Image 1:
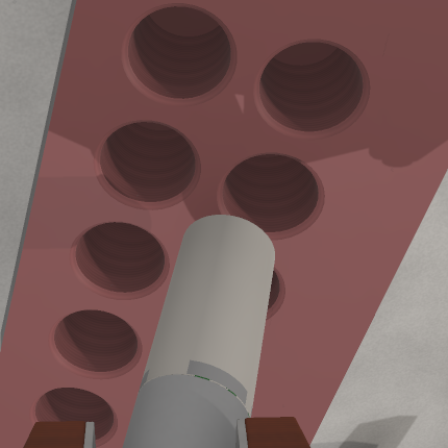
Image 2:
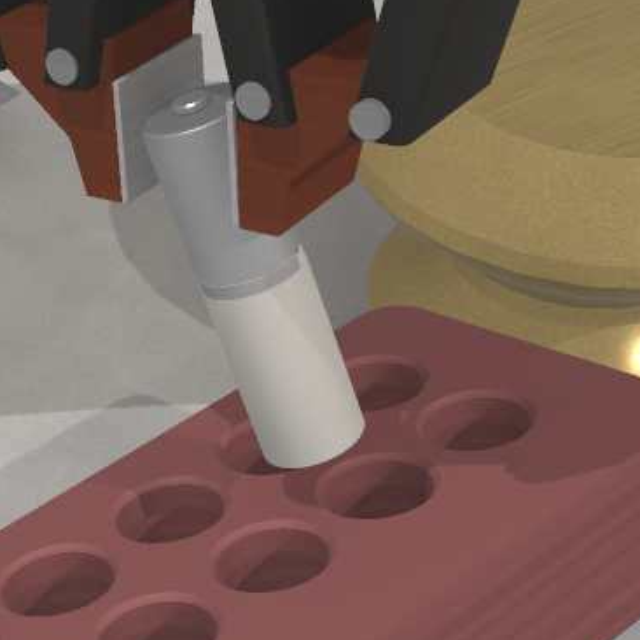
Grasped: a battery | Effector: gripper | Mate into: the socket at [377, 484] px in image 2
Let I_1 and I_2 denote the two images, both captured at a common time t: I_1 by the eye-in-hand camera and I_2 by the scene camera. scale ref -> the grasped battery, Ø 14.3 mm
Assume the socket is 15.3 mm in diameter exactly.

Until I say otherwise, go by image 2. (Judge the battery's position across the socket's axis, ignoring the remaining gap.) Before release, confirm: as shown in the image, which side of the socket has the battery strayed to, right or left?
Left
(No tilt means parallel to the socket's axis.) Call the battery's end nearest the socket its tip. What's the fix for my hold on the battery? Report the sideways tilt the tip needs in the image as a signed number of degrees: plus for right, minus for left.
-10°
